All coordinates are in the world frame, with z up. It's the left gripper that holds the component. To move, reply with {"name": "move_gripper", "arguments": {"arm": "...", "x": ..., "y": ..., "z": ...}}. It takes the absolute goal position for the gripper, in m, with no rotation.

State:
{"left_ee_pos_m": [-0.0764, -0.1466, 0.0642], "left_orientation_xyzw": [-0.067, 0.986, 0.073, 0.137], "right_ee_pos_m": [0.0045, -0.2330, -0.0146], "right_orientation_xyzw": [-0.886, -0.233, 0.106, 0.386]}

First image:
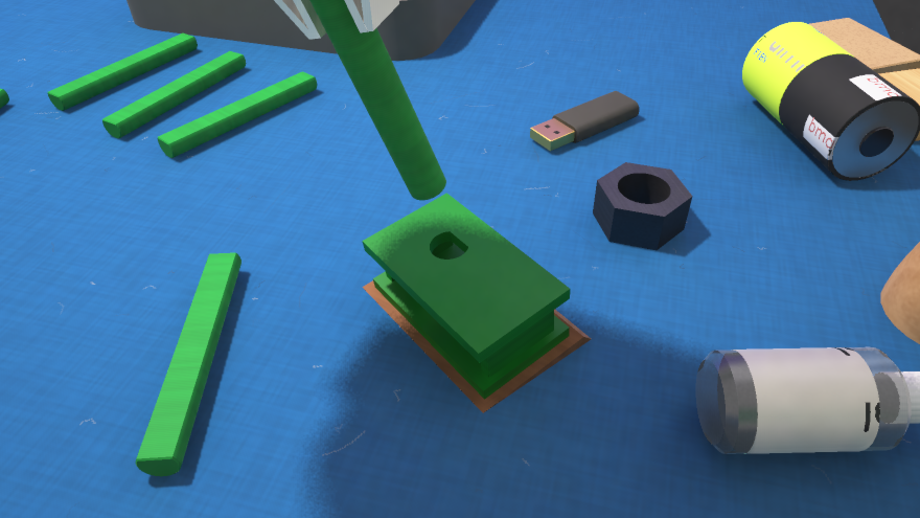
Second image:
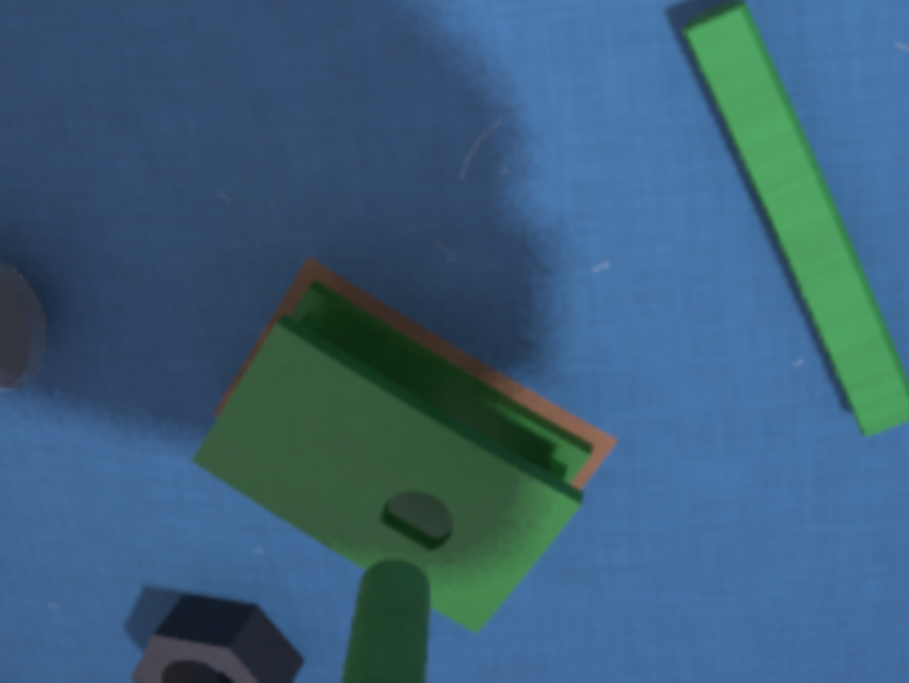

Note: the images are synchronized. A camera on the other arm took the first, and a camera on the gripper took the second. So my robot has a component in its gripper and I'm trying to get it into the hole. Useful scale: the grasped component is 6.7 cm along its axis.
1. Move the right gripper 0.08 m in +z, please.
{"name": "move_gripper", "arguments": {"arm": "right", "x": 0.0045, "y": -0.2330, "z": 0.0654}}

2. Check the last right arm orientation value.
[-0.886, -0.233, 0.106, 0.386]
